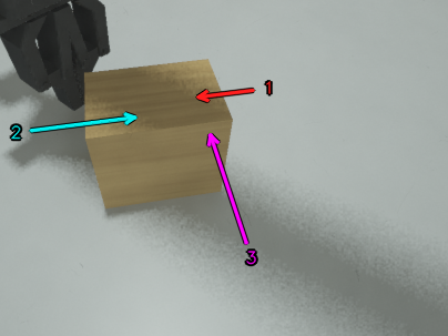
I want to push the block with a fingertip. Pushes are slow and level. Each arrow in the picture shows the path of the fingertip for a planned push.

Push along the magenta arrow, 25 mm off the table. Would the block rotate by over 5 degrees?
Yes
